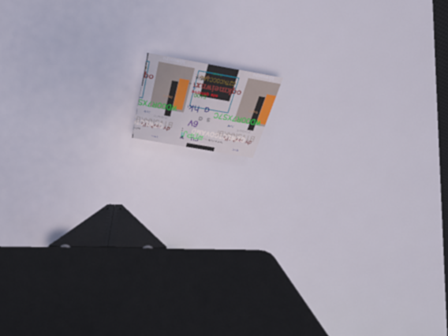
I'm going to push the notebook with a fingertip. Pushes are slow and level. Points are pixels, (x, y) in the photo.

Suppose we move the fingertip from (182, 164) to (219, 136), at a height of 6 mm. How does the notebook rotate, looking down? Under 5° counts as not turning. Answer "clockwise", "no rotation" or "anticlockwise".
anticlockwise
